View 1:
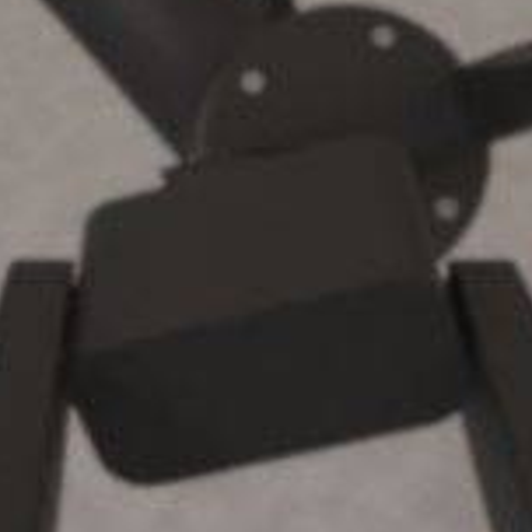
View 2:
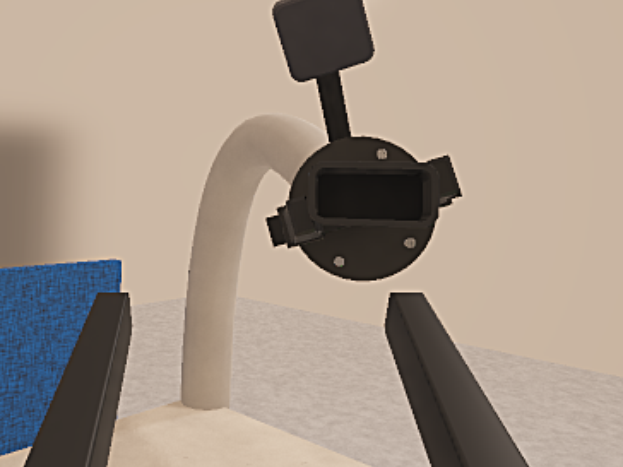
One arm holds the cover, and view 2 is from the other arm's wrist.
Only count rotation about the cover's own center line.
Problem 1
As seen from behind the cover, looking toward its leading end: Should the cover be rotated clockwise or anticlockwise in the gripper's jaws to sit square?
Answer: Clockwise
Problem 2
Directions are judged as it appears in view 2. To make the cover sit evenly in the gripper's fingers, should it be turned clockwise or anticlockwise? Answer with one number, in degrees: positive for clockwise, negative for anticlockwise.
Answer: -18
